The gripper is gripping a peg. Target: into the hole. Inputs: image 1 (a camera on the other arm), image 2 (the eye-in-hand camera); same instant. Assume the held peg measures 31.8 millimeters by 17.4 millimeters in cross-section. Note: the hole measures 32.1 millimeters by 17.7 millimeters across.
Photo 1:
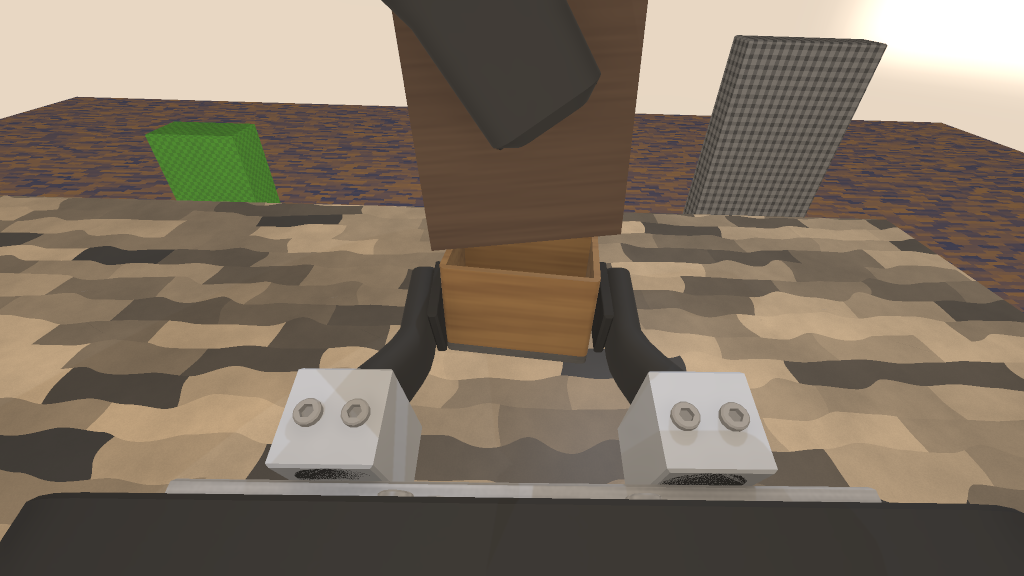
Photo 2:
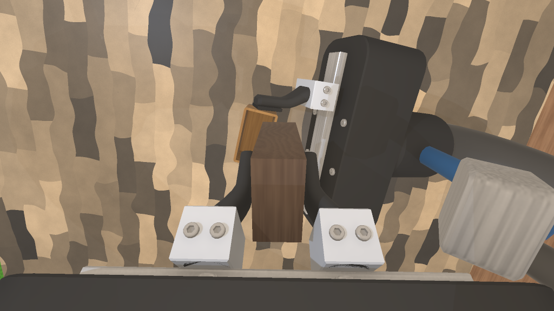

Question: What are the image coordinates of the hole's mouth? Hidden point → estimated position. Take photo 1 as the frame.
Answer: (523, 249)
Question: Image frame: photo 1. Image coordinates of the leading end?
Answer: (521, 219)
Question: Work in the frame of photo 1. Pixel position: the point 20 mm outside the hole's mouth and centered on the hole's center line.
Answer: (526, 166)
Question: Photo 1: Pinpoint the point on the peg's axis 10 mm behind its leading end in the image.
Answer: (519, 166)
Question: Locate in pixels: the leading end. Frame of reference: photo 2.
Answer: (278, 150)
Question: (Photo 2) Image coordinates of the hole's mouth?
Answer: (255, 138)
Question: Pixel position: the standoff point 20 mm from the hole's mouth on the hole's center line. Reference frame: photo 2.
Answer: (253, 147)
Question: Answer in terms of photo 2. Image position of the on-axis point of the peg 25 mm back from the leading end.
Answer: (278, 168)
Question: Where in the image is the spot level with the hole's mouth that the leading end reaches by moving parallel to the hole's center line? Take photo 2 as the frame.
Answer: (277, 143)
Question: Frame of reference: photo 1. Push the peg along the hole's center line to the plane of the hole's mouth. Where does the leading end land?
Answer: (518, 286)
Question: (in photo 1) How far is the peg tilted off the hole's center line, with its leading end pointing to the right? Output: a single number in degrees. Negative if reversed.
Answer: 3.6
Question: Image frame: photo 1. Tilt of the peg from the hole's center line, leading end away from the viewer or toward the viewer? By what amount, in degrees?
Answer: 2.7° toward
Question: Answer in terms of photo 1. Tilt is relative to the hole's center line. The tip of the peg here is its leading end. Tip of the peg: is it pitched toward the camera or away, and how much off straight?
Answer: Toward, 2.7°
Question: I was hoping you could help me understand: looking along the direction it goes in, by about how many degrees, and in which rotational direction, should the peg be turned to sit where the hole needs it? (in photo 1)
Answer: 13.5° clockwise
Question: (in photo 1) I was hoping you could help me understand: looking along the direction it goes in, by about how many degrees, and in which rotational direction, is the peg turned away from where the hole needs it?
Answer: 13.5° counterclockwise
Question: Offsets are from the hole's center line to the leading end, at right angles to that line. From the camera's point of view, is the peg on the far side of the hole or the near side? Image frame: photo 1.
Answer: The near side
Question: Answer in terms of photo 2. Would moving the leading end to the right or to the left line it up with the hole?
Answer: Left
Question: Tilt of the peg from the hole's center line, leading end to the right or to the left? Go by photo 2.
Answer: Right
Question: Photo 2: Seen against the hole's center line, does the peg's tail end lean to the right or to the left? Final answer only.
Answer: Left
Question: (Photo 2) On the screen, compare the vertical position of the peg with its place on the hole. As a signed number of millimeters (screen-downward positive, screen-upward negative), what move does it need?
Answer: -3 mm
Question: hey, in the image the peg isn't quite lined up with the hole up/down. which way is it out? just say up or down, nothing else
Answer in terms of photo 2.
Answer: down
